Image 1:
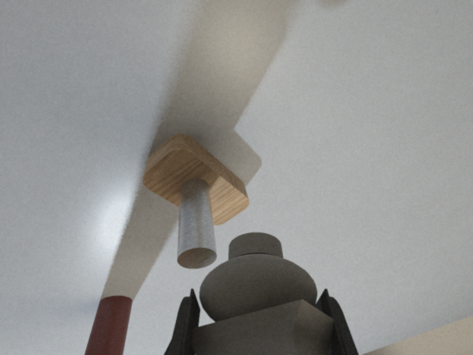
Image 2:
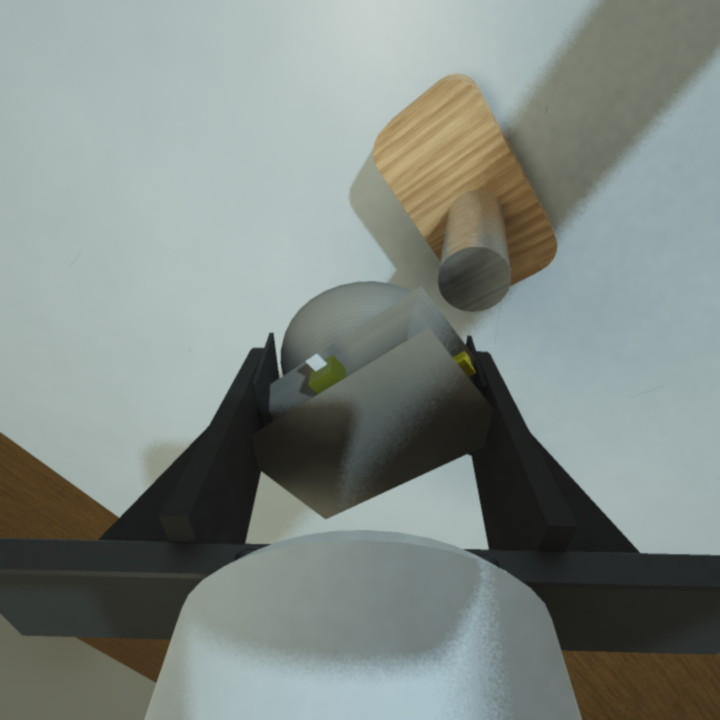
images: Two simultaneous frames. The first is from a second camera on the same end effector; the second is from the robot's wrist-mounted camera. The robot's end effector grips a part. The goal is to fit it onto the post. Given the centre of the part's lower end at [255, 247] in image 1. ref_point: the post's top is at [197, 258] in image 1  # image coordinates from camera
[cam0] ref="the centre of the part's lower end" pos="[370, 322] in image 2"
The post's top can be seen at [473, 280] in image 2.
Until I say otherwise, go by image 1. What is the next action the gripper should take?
Swing the part's back end 10 degrees to the right, pivoting on its leading end. Move the part 32.1 mm to the left and 13.9 mm further from the camera. Then push it straight on.
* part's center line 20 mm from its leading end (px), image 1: [257, 286]
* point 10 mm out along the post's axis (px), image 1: [197, 275]
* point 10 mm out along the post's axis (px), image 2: [473, 295]
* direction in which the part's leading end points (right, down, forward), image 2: [0.02, -0.59, 0.80]
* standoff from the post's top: 7.6 mm
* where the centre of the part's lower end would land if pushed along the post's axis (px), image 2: [374, 310]
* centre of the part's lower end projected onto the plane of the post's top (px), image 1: [251, 235]
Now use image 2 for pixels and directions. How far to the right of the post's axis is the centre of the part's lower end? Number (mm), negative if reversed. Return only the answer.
-30.0
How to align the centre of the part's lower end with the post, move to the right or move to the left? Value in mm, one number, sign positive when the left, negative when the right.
-30.0
